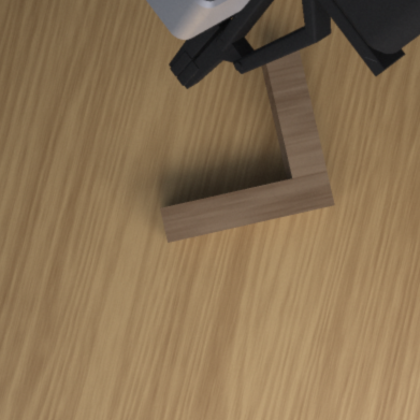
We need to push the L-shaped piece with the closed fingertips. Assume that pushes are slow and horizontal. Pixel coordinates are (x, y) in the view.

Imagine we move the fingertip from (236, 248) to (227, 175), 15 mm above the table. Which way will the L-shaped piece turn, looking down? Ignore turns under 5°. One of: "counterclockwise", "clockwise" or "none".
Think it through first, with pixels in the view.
In the view, it goes mostly up.
The center of mass is at (265, 168).
The push's line passes left of the center of mass.
Pushing up, left of the center of mass, turns it clockwise.
Answer: clockwise
